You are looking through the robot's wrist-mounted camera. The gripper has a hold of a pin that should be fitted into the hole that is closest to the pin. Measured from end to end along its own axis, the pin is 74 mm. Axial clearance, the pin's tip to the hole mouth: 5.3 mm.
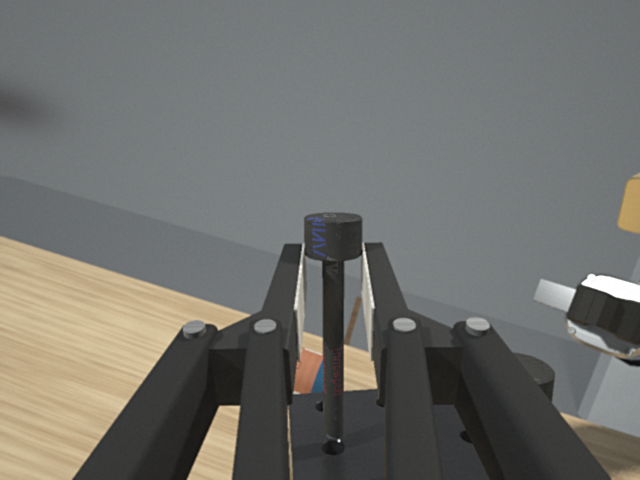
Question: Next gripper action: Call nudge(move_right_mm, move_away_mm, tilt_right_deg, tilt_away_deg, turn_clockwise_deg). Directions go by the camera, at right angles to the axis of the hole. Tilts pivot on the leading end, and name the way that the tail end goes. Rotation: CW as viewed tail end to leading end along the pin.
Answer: nudge(0.0, 0.0, 0, 0, 0)
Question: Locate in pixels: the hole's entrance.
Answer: (333, 446)
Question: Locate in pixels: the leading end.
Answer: (333, 432)
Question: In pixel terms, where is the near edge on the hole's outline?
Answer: (333, 454)
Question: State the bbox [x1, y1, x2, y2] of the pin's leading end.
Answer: [323, 426, 343, 439]
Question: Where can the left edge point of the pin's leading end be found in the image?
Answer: (323, 432)
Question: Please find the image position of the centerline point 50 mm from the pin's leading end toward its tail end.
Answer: (333, 290)
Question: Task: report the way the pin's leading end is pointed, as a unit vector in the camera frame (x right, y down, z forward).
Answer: [0.01, 0.98, 0.20]
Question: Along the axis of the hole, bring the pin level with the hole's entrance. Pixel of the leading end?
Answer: (333, 446)
